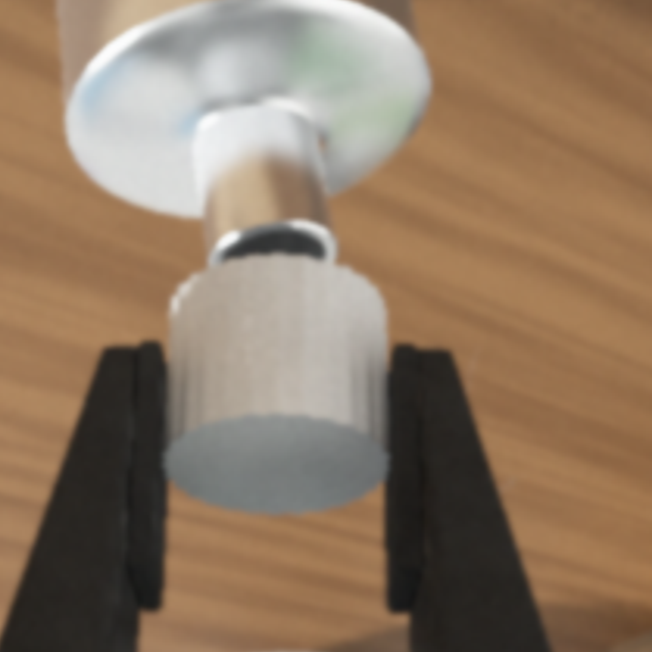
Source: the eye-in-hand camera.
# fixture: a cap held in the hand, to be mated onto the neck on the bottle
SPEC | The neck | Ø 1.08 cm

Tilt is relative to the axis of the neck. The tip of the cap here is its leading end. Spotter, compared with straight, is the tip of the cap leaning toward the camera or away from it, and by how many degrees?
Away from the camera, 2°
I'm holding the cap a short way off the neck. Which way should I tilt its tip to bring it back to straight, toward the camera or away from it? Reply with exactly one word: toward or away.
toward
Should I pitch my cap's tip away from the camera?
No.
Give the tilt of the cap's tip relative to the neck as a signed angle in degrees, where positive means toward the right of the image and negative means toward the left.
+8°
